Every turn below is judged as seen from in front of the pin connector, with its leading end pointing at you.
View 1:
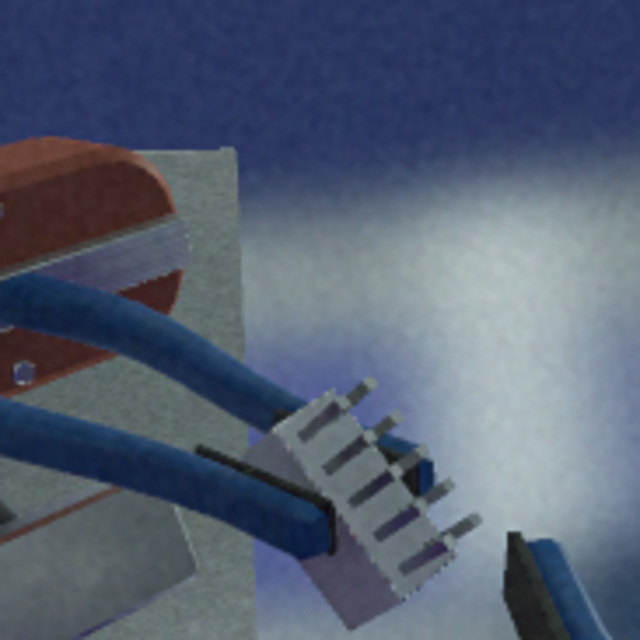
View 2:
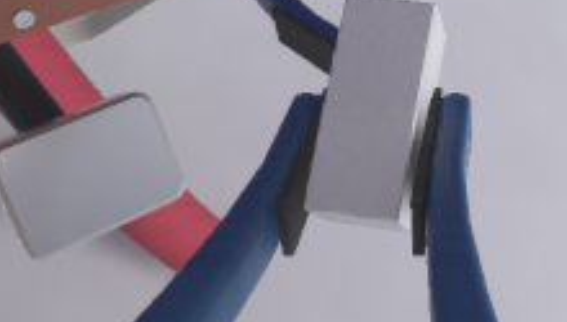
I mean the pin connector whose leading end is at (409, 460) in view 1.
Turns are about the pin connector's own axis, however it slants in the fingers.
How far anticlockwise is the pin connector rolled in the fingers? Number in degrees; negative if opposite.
+8.0
